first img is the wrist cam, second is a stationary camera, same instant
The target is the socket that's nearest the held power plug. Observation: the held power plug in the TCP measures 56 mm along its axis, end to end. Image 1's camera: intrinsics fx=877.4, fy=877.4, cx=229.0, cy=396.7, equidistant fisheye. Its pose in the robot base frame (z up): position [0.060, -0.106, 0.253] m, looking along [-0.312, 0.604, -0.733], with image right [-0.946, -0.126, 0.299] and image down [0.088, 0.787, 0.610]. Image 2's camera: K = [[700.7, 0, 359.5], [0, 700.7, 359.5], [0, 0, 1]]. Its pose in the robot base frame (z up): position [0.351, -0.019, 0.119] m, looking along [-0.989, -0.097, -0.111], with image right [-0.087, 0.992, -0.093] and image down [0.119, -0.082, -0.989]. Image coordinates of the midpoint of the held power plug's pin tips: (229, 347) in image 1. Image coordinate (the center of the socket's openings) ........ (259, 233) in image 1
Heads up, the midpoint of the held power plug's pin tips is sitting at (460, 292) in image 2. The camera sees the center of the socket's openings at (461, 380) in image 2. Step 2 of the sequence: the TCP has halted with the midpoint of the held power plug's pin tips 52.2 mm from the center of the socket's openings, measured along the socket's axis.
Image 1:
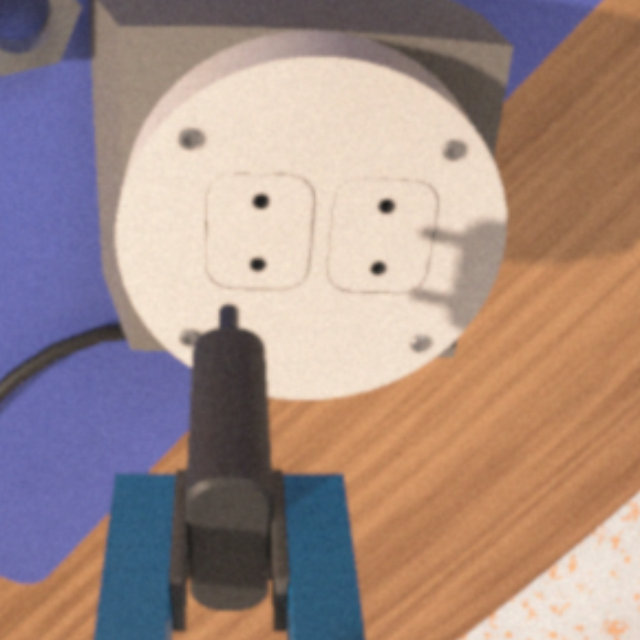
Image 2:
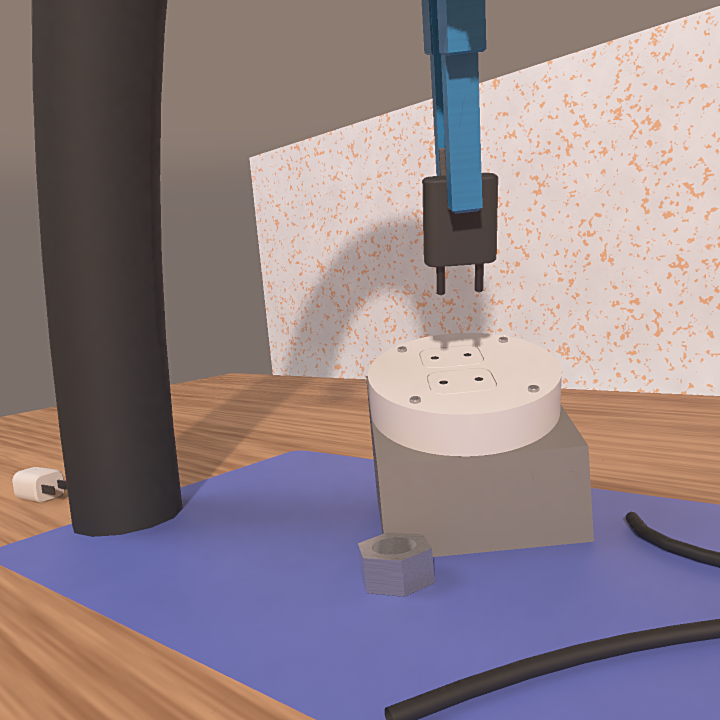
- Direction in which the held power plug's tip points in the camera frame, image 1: [0.00, -0.65, 0.76]
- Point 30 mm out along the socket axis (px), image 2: (459, 328)
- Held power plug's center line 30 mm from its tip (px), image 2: (460, 232)
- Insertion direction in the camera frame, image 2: [0.08, 0.91, 0.40]
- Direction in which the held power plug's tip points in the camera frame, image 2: [0.06, 0.91, 0.40]
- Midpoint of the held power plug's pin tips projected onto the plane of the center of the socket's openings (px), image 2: (462, 387)
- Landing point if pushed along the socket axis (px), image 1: (229, 230)

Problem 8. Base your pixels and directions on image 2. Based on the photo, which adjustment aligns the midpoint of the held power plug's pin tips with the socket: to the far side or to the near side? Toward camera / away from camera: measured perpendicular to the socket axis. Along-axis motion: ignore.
Far side

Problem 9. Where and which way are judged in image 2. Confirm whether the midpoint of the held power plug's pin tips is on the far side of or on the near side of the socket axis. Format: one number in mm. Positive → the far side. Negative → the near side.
-8.0

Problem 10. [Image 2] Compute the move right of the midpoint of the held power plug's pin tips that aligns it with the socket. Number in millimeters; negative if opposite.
-0.6

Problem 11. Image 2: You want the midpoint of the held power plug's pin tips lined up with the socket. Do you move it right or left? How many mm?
Left, 0.6 mm
